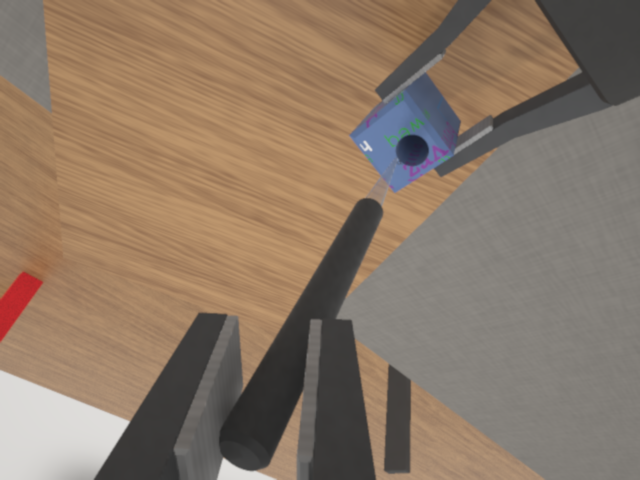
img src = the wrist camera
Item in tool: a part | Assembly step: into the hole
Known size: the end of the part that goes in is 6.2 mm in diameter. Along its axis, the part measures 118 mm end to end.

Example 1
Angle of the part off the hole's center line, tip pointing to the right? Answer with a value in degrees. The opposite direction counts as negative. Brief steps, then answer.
Tip at [396, 159]
50 mm back along its center line: [361, 224]
If it were straight, that would be at [361, 224]
The difference has a component of 0.0 px to the right
At about 3.72 px/mm, that's 0.0 / 3.72 = 0.0 mm
Its back end leans asin(0.0 / 50) = 0° that way
Answer: 0

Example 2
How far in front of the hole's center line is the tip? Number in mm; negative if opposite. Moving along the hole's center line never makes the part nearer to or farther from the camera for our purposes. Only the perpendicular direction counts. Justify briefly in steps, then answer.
Tip at [396, 159], hole at [412, 150]
Gap along the axis ≈ 1.6 mm
Pushed straight in, it lands at [396, 157]
Its miss has a component of 12.6 px away from the viewer
Scale that way ≈ 2.65 px/mm
Offset = 12.6 / 2.65 = 4.8 mm
Answer: -4.8

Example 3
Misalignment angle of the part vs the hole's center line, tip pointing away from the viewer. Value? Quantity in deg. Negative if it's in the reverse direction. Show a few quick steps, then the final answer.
If it were straight, the part would be seen about 23° from end-on
It's seen about 23° from end-on
Its back end leans 23 - 23 = 0°
Answer: 0

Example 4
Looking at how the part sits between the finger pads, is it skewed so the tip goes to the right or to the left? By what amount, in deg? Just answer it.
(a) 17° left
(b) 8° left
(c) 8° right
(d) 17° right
d
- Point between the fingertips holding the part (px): [275, 352]
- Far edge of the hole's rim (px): [405, 164]
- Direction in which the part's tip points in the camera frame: [0.33, -0.51, 0.80]
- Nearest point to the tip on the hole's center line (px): [411, 152]
